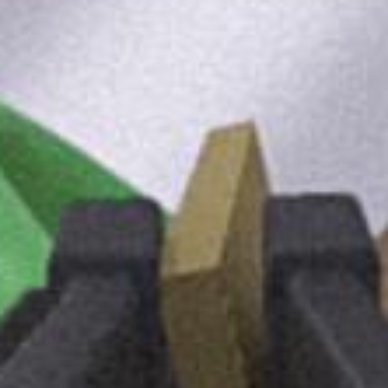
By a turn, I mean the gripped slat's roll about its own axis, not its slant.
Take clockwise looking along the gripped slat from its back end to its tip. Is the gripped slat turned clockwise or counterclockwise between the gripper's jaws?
Counterclockwise
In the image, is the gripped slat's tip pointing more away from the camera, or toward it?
Away
